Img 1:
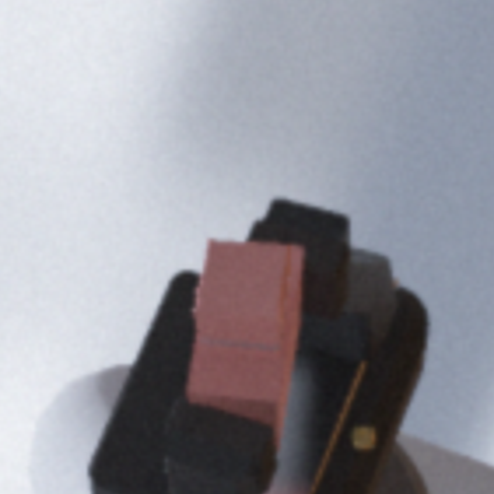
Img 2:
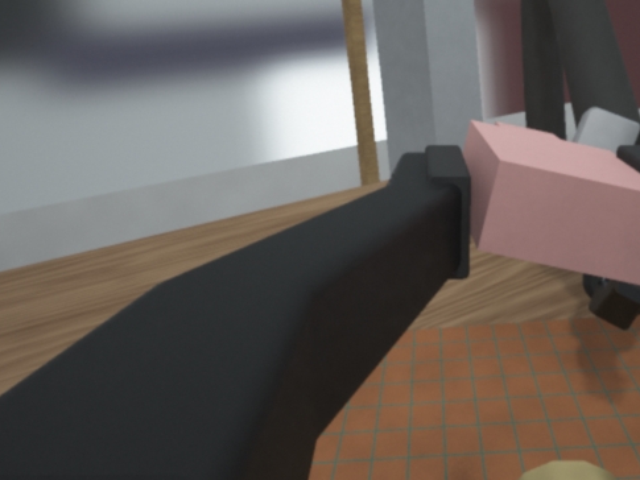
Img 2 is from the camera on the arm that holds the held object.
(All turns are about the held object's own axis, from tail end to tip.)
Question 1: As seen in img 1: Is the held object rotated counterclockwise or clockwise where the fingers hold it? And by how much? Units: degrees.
13° counterclockwise
